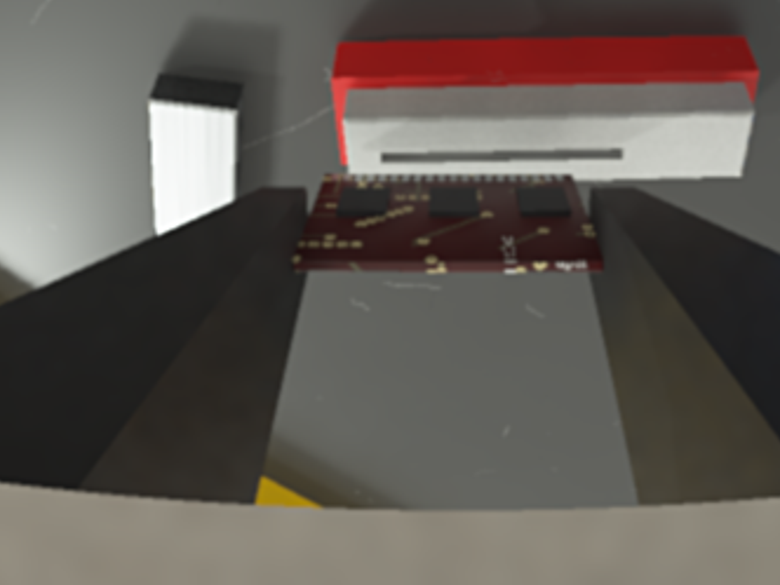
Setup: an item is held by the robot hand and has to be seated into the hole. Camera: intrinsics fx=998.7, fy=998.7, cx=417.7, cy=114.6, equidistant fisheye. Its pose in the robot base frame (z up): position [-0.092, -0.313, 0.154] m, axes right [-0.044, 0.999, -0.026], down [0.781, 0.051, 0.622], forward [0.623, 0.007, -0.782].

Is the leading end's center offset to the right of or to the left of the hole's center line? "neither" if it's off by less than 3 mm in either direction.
left

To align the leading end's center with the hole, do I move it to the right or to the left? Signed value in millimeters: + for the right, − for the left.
+9.6

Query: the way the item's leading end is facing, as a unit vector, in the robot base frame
[0.40, 0.02, -0.91]

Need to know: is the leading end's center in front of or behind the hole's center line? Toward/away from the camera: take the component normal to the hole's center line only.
in front

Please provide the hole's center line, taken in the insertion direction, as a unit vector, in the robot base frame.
[0.00, 0.00, -1.00]

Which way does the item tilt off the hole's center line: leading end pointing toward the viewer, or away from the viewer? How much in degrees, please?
24 deg away

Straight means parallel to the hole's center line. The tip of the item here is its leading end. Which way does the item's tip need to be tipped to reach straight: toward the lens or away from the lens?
Toward the lens, by 24°.

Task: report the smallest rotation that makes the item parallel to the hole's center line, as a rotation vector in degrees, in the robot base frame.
[-1, 24, 0]

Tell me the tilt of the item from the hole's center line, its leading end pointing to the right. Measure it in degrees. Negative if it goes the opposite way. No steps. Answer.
-1
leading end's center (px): (448, 177)
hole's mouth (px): (502, 156)
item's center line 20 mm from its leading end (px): (448, 218)
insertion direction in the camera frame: [0.03, -0.62, 0.78]
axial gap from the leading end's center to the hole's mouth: 6.4 mm
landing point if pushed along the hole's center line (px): (448, 153)
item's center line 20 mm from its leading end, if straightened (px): (447, 262)
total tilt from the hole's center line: 24 deg
